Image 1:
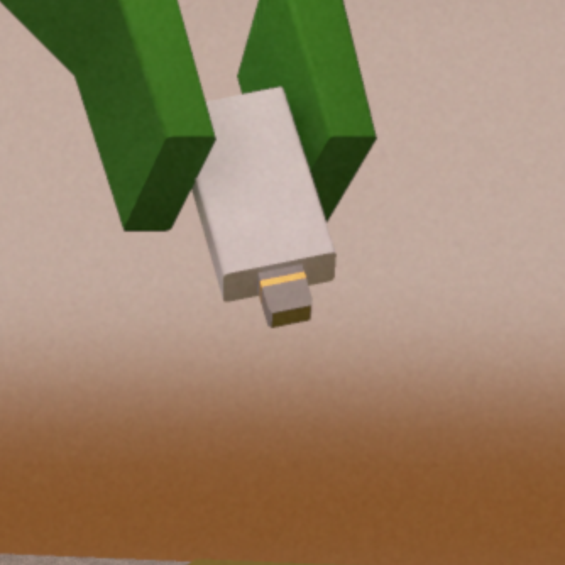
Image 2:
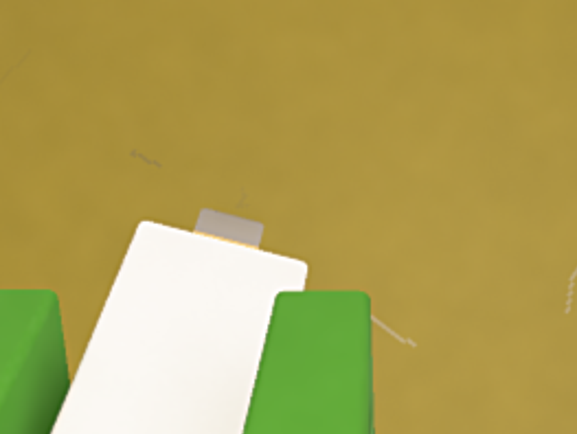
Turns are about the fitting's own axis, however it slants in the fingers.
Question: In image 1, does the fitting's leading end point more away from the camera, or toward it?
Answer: Toward
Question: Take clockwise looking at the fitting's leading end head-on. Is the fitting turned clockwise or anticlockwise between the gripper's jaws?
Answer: Anticlockwise
